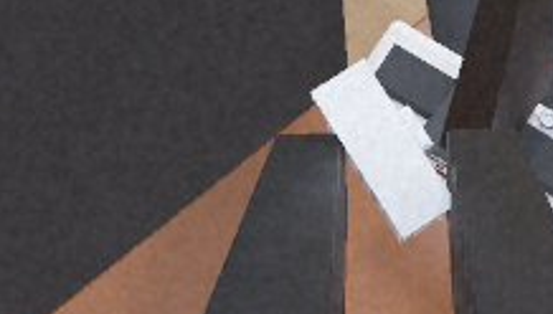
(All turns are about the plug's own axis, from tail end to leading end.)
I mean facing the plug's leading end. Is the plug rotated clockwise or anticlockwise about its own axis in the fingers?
clockwise
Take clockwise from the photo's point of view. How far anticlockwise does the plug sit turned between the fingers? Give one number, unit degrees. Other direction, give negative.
31.2
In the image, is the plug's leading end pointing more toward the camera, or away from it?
away
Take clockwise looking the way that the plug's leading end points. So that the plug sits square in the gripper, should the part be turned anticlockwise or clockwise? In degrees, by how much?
clockwise, 31.2 degrees
